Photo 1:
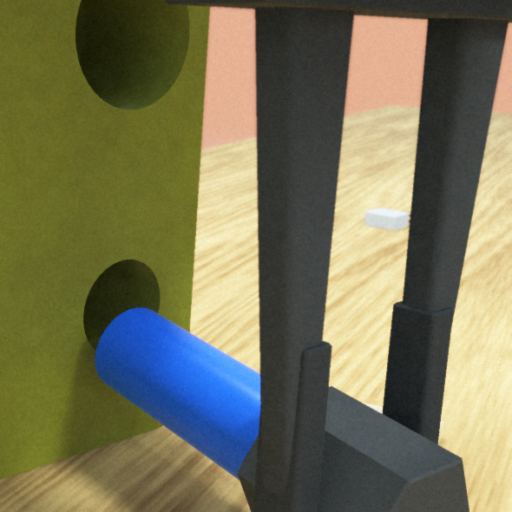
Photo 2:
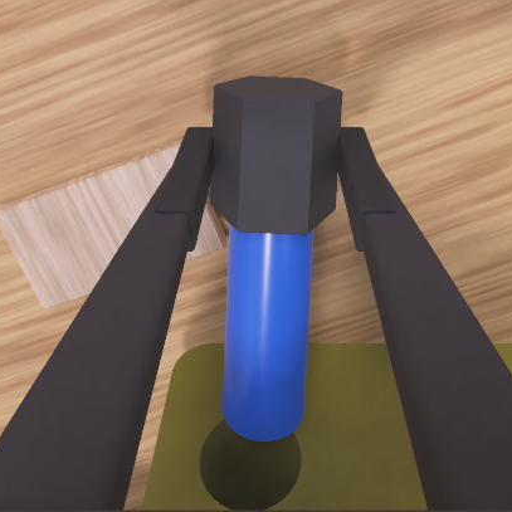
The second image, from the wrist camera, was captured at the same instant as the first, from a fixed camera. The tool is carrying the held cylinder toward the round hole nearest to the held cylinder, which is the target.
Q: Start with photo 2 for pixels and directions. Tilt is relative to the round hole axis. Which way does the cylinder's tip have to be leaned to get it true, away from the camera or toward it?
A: Away
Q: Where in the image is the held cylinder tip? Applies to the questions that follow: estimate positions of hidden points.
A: x=263, y=406
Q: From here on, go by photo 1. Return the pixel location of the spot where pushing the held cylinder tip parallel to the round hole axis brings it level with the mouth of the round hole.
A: x=112, y=340
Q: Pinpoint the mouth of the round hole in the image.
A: x=122, y=308
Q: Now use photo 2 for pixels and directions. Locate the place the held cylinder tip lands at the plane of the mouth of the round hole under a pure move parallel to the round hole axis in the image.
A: x=263, y=427
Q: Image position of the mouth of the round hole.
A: x=250, y=457
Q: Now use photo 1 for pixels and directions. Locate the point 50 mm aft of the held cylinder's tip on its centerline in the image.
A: x=277, y=444
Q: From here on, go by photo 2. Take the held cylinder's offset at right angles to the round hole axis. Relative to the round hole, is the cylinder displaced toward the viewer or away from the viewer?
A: Away from the viewer
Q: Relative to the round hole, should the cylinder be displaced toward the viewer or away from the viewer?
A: Toward the viewer
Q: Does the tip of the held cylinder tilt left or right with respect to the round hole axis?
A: left
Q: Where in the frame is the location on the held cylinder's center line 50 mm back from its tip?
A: x=271, y=223
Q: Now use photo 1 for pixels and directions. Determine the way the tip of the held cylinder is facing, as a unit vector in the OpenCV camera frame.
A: [-0.58, -0.32, 0.75]
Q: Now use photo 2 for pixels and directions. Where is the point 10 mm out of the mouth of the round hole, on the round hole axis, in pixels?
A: x=250, y=424
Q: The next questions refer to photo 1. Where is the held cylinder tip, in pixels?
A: x=130, y=347
